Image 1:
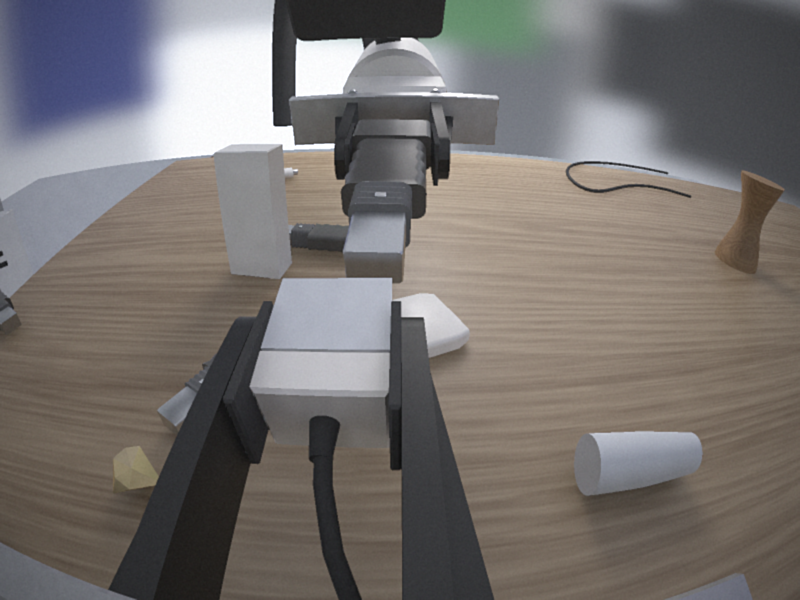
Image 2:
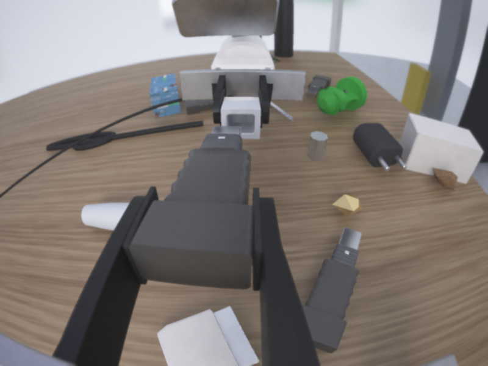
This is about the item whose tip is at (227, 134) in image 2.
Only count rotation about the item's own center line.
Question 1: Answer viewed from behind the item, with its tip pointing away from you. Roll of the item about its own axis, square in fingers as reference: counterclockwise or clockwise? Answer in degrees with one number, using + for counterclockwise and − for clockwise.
0

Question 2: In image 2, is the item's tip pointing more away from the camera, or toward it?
Away

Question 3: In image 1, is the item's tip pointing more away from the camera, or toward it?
Toward
